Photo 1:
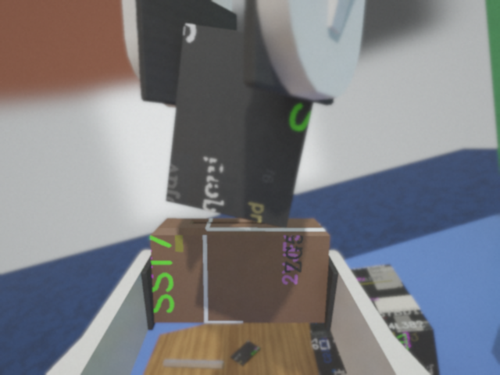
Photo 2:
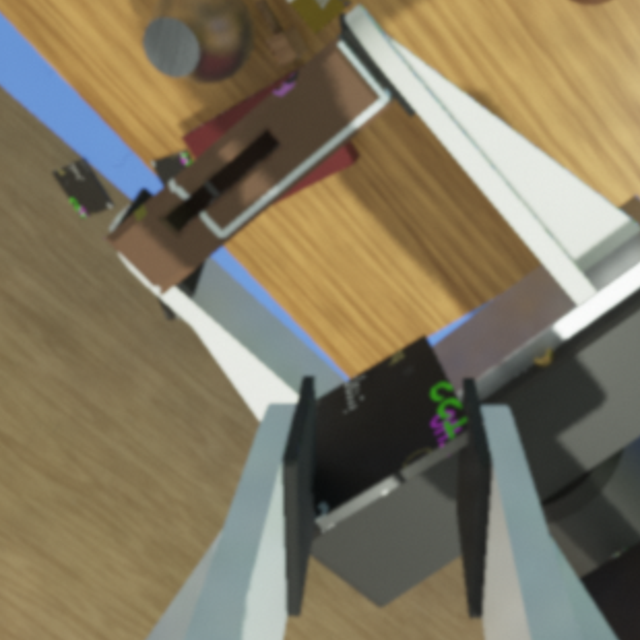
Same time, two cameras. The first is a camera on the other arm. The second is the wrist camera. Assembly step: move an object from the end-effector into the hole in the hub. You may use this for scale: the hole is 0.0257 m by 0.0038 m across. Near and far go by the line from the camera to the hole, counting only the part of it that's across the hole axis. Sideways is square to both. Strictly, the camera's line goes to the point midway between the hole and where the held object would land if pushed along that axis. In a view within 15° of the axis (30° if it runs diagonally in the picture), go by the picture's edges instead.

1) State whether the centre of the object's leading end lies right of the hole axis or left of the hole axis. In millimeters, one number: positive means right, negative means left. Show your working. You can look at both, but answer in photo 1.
Leading end at (225, 213), hole at (229, 221)
Gap along the axis ≈ 14.2 mm
Pushed straight in, it lands at (225, 281)
Its miss has a component of 3.6 px left
Scale that way ≈ 3.63 px/mm
Offset = 3.6 / 3.63 = 1.0 mm
So: -1.0
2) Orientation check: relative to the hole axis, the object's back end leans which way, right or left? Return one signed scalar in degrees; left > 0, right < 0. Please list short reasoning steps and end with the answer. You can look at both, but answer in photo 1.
Leading end at (225, 213)
20 mm back along its center line: (242, 107)
If it were straight, that would be at (224, 106)
The difference has a component of 17.3 px right
At about 5.58 px/mm, that's 17.3 / 5.58 = 3.1 mm
Its back end leans asin(3.1 / 20) = 9° that way, so its leading end points left
So: -9
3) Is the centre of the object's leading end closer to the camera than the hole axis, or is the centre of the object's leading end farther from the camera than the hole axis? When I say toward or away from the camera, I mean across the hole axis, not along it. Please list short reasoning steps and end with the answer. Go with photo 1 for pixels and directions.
Photo 1: leading end at (225, 213), hole at (229, 221)
Photo 2: leading end at (368, 373), hole at (220, 183)
Let g be the gap along the axis, d the offset away from photo 1's camera, and s the offset to the right in photo 1
s ≈ -1.0 mm
In photo 1 it looks 1.6 mm out along the axis: 0.96 g + 0.3 d = 1.6
In photo 2 it looks 40.5 mm across the axis (right is positive): -1.0 d + 0.04 s = 40.5
Solving: g = 14.3 mm, d = -40.5 mm
So: closer
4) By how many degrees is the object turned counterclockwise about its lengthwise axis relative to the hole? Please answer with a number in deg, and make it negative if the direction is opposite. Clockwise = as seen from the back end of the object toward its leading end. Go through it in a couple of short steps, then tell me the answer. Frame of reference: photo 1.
Across its leading end, its midline runs from (167, 200) to (286, 227)
Matched to the hole, that would run from (163, 203) to (285, 223)
So it's rolled about 10° clockwise
So: -10
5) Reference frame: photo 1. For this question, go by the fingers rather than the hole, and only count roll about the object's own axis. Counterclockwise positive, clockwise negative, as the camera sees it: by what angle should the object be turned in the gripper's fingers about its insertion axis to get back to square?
-31°
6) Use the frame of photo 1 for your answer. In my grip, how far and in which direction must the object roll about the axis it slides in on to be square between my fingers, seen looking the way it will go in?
31° clockwise
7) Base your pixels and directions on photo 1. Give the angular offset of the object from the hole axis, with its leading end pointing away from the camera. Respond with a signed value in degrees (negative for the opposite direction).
+4
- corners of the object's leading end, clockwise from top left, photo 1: (164, 201), (169, 199), (286, 225), (286, 228)
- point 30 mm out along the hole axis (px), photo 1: (229, 134)
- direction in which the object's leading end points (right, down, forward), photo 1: [-0.17, 0.96, 0.22]
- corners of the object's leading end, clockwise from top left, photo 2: (305, 404), (424, 333), (430, 343), (311, 413)
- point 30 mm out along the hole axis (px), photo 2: (171, 234)
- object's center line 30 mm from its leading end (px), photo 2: (395, 471)
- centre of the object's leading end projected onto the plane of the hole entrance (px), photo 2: (371, 337)
